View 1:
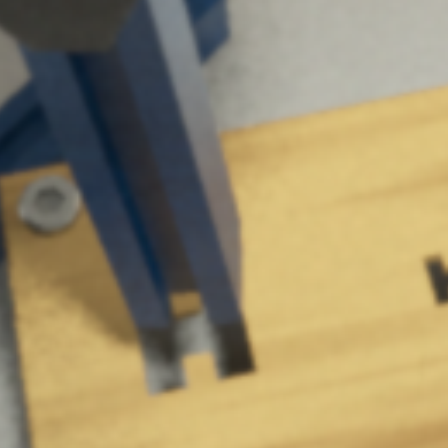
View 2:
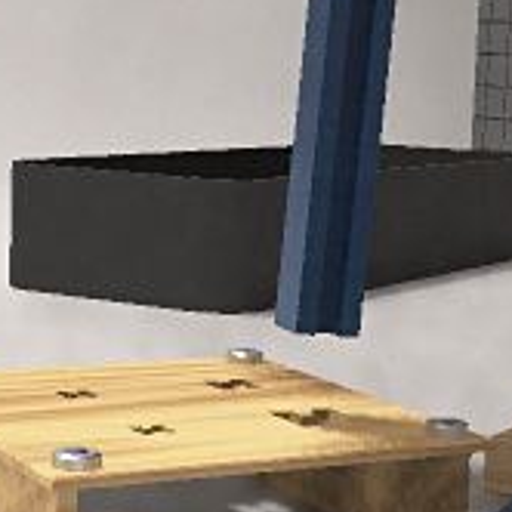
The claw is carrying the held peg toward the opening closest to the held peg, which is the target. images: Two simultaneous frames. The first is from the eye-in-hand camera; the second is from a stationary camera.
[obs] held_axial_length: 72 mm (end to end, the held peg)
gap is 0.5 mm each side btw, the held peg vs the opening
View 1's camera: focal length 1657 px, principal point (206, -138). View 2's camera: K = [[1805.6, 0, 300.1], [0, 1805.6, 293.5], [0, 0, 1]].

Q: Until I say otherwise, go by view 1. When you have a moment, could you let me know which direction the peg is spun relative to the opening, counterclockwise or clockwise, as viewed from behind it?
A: Clockwise

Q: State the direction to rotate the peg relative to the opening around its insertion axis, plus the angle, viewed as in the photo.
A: counterclockwise, 11°

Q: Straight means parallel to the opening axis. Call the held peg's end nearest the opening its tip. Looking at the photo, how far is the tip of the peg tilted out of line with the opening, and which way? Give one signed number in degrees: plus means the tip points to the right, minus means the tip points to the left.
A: 4°

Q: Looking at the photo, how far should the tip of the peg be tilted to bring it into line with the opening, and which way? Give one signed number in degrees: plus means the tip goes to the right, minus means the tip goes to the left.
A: -4°

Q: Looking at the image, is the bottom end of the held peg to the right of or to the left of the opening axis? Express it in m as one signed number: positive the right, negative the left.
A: +0.0007
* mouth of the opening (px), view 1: (192, 332)
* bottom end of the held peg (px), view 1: (189, 274)
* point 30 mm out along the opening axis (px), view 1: (168, 196)
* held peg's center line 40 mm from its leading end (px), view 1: (118, 60)
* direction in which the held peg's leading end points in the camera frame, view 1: [0.13, 0.62, 0.78]
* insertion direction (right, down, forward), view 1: [0.06, 0.63, 0.77]
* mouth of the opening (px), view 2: (316, 417)
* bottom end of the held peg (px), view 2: (316, 331)
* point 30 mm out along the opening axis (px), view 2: (324, 227)
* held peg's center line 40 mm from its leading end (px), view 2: (343, 74)
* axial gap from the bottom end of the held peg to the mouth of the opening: 0.0137 m
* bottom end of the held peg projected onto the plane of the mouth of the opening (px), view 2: (312, 417)
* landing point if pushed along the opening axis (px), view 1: (199, 331)
